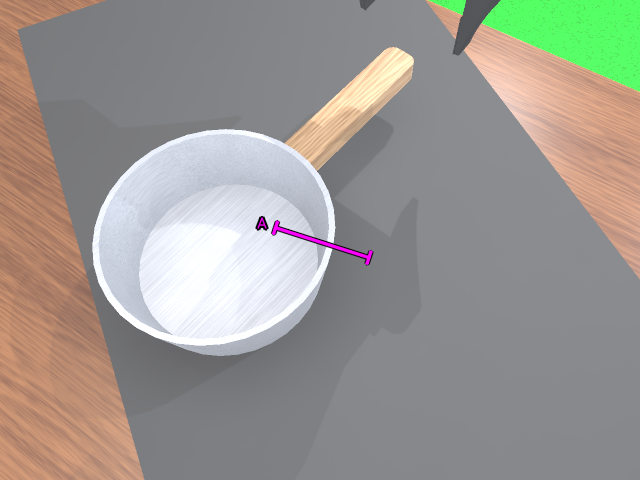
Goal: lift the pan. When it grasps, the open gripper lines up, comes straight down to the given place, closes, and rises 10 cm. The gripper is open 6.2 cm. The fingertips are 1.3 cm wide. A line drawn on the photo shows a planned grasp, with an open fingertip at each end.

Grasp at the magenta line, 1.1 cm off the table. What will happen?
It swings in the fingers, since they grip too far from its center of mass.
